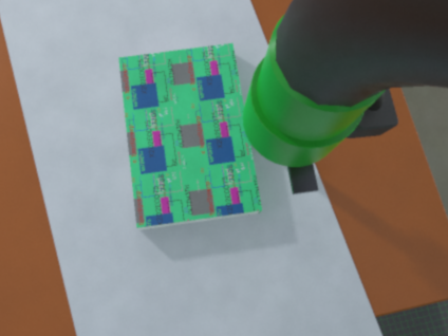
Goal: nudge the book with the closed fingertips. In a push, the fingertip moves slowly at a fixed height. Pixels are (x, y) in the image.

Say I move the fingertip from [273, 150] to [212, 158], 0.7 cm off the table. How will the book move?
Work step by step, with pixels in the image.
In the image, it goes mostly left.
The center of mass is at [187, 133].
The push's line passes below the center of mass.
Pushing left, below the center of mass, turns it clockwise.
Answer: It slides, and turns clockwise by about 15° (seen from above).
